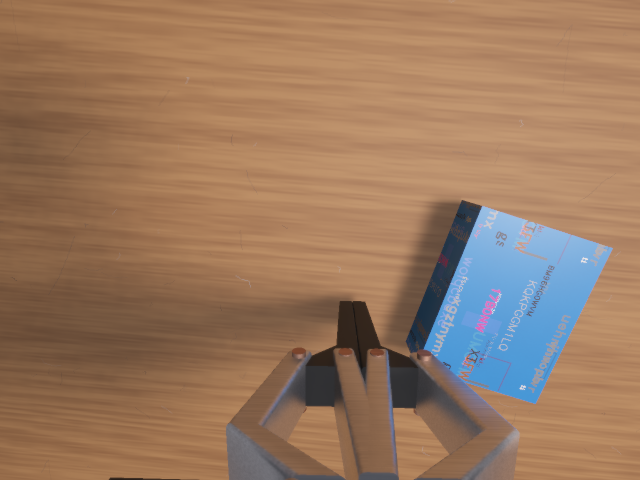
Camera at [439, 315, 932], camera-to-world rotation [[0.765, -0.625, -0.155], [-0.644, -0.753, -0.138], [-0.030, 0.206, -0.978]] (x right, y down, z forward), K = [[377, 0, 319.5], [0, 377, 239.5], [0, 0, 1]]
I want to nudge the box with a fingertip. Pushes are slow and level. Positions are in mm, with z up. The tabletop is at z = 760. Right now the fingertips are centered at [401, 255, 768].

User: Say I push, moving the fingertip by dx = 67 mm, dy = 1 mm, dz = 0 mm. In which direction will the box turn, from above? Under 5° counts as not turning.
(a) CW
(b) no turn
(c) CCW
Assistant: a
